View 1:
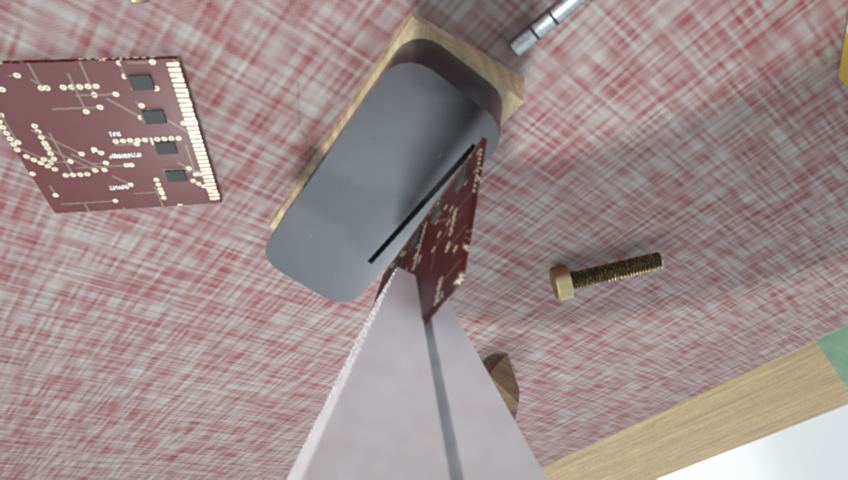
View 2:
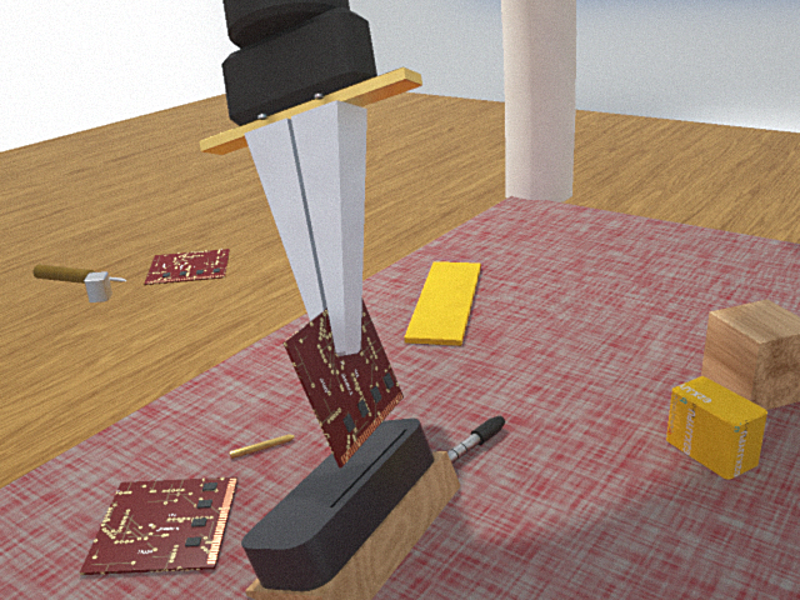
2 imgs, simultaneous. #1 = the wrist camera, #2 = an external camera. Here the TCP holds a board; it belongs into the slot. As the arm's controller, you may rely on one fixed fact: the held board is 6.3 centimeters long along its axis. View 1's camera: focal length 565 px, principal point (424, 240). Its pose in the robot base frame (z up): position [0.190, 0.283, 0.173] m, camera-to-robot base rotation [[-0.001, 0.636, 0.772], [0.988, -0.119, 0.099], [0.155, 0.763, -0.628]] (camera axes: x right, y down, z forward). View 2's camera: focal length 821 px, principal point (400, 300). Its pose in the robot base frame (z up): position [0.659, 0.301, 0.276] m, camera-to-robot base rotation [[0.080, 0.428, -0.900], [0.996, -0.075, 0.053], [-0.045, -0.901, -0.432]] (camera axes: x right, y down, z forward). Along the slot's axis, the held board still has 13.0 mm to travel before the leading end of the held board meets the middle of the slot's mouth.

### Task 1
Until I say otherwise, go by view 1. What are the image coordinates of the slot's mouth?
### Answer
(417, 209)

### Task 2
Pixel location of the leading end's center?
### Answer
(430, 213)

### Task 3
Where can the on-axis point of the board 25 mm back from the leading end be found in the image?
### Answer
(416, 261)

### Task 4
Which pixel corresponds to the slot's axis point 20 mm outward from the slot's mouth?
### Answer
(407, 244)

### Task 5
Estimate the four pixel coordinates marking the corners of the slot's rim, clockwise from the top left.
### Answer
(471, 144), (476, 148), (372, 263), (368, 260)

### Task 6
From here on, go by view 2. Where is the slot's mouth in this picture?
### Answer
(371, 465)

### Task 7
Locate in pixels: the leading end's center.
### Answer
(373, 430)

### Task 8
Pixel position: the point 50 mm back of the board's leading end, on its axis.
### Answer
(333, 337)

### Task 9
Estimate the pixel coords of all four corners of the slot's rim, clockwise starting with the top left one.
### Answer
(404, 430), (407, 429), (333, 506), (330, 506)

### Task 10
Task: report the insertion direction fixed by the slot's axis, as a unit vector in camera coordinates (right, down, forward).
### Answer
[0.36, 0.91, 0.23]

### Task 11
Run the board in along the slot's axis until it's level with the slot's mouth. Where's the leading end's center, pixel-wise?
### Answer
(383, 453)

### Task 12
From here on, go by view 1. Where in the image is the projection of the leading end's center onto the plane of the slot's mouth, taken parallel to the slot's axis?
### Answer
(435, 191)

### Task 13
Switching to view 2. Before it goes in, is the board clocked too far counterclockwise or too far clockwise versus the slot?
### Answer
counterclockwise

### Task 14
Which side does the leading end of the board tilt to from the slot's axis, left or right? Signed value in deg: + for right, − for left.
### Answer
0.7

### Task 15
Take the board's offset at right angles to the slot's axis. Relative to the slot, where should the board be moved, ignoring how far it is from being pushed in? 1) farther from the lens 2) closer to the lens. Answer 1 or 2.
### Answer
2

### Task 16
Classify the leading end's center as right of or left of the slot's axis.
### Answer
right

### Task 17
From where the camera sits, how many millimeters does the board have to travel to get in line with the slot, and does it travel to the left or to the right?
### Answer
7.6 mm, to the left

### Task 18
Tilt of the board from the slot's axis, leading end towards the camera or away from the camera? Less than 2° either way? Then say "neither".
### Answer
neither

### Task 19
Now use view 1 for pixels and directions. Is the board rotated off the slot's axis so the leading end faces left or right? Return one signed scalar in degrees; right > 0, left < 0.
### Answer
0.8
